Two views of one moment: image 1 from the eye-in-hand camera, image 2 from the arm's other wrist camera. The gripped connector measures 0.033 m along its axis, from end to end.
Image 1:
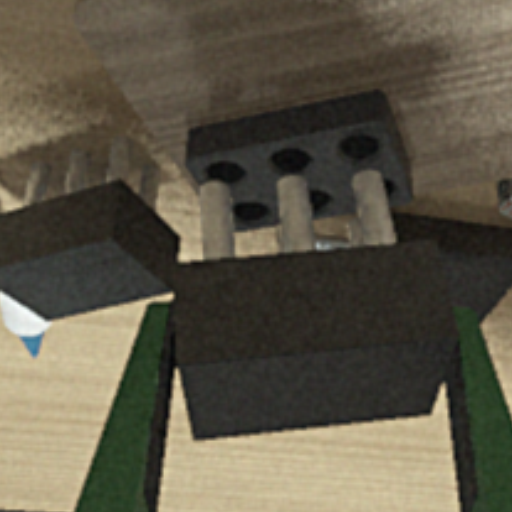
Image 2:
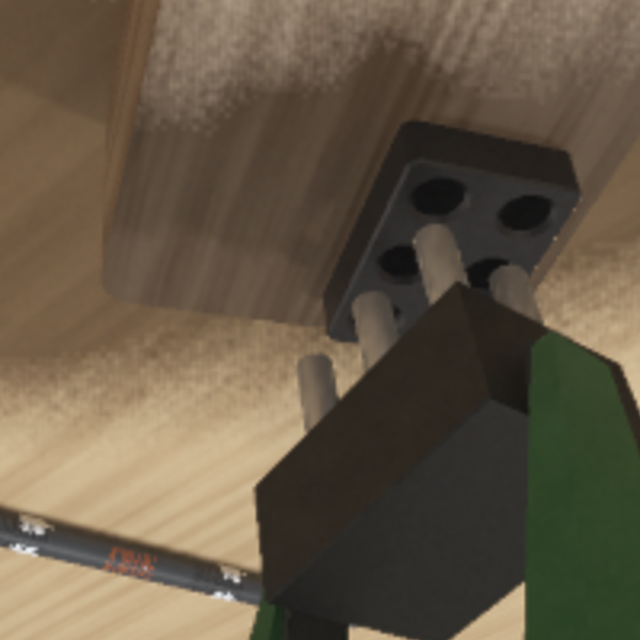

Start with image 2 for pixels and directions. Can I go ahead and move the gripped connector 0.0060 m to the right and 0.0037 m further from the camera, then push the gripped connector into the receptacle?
Not yet. Tilt the gripped connector's back end 4° to the left and 7° further from the camera, pivoting on its leading end. Twist it 20° anticlockwise, as seen from its back end. Then make that move, and push it straight in.
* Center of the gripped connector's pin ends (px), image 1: [290, 209]
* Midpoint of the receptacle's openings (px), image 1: [302, 183]
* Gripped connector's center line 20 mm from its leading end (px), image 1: [306, 314]
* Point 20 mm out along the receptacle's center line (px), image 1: [300, 282]
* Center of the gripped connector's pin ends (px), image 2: [409, 323]
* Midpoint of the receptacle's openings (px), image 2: [447, 271]
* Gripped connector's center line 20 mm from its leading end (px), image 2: [439, 445]
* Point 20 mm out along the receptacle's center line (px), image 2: [470, 395]
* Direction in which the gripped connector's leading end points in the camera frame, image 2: [-0.19, -0.72, 0.66]
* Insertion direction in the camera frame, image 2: [-0.14, -0.81, 0.56]
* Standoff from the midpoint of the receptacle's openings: 0.0103 m
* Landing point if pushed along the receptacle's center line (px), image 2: [399, 261]
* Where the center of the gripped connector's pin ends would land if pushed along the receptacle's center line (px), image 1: [292, 158]

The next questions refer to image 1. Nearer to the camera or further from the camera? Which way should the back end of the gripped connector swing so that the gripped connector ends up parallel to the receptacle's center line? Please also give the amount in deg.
Further, 3°

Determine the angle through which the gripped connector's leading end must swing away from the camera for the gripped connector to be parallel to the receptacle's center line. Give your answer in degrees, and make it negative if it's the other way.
-3
